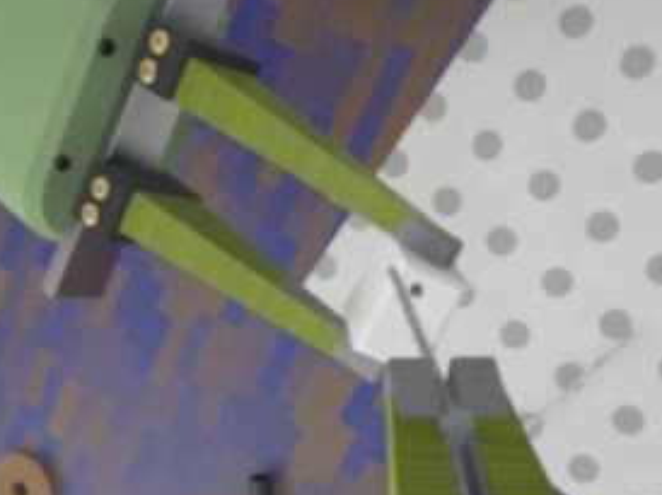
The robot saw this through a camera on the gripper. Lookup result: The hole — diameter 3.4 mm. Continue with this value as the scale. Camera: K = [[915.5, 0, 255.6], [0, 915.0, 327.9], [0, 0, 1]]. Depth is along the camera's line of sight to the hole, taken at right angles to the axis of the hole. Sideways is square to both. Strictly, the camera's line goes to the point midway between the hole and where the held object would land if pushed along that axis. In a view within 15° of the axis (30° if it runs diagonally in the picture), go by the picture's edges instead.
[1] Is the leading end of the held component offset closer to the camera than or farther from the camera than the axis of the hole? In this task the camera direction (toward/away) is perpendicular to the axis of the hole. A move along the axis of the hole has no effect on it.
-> Closer

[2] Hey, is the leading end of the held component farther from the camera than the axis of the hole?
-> No
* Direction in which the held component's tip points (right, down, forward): [0.01, -0.37, 0.93]
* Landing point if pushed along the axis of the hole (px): (388, 262)
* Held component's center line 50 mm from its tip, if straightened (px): (429, 359)
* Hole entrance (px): (417, 290)
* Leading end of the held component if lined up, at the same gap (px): (419, 294)

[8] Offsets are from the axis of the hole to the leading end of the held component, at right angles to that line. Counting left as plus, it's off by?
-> 3.2 mm

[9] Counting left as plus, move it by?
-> -3.2 mm
